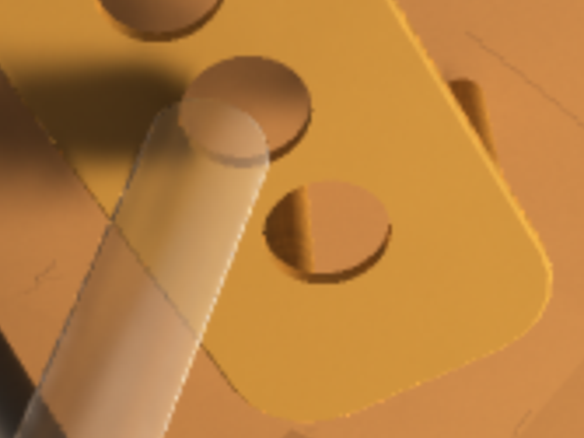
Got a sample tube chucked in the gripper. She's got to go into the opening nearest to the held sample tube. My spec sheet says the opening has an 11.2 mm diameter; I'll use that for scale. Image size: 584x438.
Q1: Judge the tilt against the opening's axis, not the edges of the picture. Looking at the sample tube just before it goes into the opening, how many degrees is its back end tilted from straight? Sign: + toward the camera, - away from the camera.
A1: -12.6°
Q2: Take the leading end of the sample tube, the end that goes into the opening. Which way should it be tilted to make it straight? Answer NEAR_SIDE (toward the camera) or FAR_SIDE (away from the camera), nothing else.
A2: FAR_SIDE
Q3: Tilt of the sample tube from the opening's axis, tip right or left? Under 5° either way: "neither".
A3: Right
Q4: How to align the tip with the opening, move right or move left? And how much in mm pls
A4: Right, 3 mm
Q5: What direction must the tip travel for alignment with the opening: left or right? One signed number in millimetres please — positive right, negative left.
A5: 3
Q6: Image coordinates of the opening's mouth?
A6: x=245, y=112
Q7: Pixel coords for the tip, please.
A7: x=212, y=138
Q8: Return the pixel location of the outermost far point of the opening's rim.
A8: x=247, y=167
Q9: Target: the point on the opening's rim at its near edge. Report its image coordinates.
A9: x=243, y=55
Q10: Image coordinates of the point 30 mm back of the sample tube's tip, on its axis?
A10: x=102, y=405
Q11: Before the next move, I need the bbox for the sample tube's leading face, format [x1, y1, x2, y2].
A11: [159, 97, 266, 178]
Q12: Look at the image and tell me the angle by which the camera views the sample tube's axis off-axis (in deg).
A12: 47.3°
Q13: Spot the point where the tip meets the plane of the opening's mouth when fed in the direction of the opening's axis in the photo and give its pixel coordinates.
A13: x=211, y=117
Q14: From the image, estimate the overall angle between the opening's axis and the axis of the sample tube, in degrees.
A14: 21.7°
